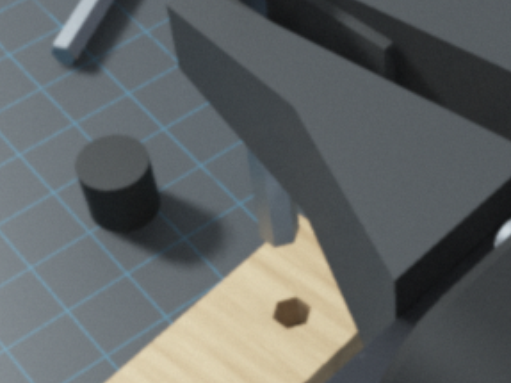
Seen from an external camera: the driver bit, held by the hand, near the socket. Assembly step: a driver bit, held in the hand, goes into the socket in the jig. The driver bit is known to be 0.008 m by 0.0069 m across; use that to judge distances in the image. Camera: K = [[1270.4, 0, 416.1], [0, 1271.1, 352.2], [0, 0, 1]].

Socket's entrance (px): x=291, y=312
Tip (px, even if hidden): x=280, y=233
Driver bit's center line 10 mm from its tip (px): x=275, y=200
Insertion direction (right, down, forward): [0.00, 0.55, 0.84]
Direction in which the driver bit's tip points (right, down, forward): [0.00, 0.56, 0.83]

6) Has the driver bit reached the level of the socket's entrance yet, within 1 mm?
No
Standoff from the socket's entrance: 27 mm
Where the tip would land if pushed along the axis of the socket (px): x=291, y=312

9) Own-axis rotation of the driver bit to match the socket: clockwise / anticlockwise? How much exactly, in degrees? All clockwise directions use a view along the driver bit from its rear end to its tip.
1° anticlockwise

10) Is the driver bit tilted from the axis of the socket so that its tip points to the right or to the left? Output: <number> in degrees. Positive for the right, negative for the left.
-1
